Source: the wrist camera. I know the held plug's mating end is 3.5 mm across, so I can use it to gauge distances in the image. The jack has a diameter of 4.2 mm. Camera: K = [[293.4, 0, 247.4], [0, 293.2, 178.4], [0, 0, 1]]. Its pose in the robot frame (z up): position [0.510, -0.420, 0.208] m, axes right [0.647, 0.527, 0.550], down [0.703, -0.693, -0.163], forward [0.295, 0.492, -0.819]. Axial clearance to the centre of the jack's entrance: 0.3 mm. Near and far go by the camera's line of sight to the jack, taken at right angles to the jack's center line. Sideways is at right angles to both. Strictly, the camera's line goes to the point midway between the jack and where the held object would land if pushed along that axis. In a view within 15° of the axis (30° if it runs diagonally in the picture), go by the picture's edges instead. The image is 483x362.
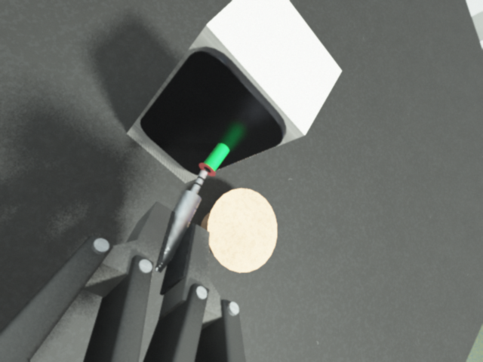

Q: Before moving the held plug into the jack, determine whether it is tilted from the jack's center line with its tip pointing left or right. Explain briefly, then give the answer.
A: Tip at (204, 171)
30 mm back along its center line: (176, 226)
If it were straight, that would be at (167, 221)
The difference has a component of 10.2 px right
At about 2.29 px/mm, that's 10.2 / 2.29 = 4.5 mm
Its rear end leans asin(4.5 / 30) = 9° that way, so its tip points left
=> left

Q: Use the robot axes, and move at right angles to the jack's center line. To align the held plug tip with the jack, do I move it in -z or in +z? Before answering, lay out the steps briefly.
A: Move right ≈ 0.6 mm, along [0.97, 0.07, 0.23]
Move away from the camera ≈ -2.6 mm, along [0.23, 0.02, -0.97]
z: 0.6 × 0.23 + -2.6 × -0.97 = 2.7 mm
=> +z

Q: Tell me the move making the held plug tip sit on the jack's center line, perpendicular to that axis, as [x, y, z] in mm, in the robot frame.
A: [-0.1, 0.0, 2.7]

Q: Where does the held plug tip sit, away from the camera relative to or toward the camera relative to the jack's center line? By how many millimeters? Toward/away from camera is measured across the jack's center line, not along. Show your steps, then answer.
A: Tip at (204, 171), jack at (207, 169)
Gap along the axis ≈ 0.3 mm
Pushed straight in, it lands at (205, 170)
Its miss has a component of 2.3 px away from the camera
Scale that way ≈ 0.86 px/mm
Offset = 2.3 / 0.86 = 2.7 mm
=> away, 2.7 mm

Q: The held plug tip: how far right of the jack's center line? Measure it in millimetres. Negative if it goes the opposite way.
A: -0.6

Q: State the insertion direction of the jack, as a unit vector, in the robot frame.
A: [-0.08, 1.00, 0.00]
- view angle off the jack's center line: 65°
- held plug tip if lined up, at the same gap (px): (206, 170)
